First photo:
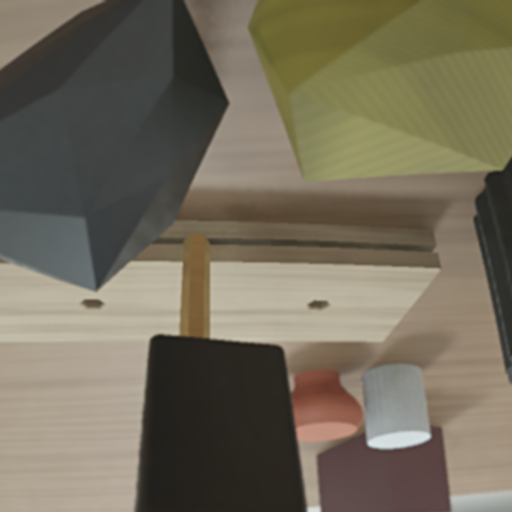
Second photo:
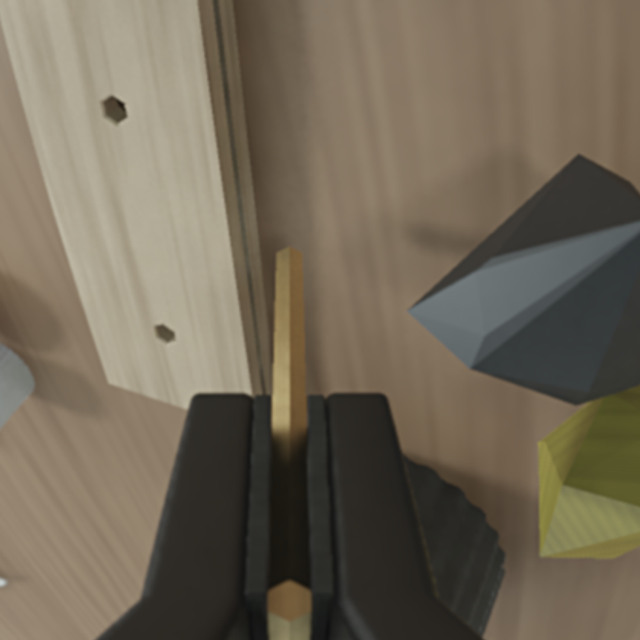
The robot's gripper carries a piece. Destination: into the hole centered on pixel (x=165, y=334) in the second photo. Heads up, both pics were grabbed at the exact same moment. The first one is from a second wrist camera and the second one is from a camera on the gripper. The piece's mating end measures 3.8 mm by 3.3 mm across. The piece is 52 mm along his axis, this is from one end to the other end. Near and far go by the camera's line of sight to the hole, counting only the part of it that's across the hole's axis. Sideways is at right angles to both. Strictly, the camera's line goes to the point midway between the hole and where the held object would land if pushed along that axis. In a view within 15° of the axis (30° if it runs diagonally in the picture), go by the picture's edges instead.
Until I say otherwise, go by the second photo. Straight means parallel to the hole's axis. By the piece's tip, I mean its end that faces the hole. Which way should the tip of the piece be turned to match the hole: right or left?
Right
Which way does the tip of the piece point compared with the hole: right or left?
Left
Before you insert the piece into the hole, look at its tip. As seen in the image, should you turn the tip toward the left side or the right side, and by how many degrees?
The right side, 18 degrees
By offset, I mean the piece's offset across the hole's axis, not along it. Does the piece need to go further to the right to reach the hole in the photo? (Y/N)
N
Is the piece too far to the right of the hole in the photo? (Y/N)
Y
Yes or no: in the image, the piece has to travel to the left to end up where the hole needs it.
Yes
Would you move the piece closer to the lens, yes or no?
No
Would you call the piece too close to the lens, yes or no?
Yes
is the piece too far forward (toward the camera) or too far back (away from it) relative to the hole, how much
too far forward, 34 mm
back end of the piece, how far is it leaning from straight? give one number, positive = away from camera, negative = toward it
-19°
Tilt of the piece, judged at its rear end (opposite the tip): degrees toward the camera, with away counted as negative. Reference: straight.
19°
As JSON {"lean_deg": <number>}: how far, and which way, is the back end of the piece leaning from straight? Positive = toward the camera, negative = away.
{"lean_deg": 19}
